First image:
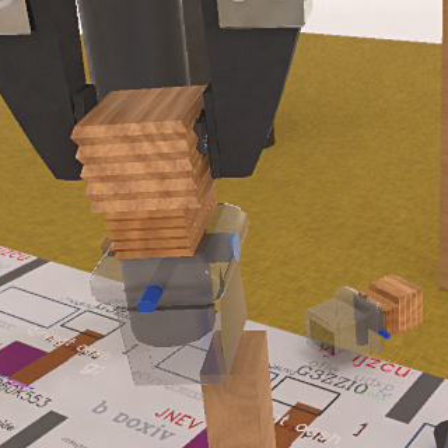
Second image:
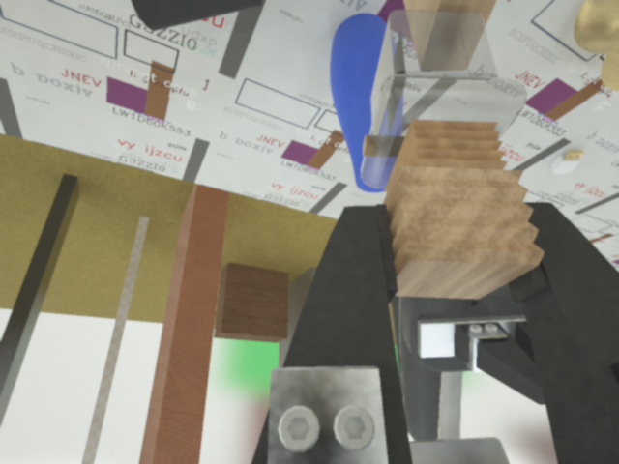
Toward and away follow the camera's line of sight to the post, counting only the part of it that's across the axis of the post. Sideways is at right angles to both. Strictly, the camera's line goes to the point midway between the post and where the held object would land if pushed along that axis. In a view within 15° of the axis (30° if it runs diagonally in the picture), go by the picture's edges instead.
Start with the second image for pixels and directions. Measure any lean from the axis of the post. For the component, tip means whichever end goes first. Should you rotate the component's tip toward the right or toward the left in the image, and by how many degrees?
Toward the left, 3.9°
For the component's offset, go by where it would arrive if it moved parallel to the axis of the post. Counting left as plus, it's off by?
10 mm
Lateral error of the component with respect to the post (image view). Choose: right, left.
Left
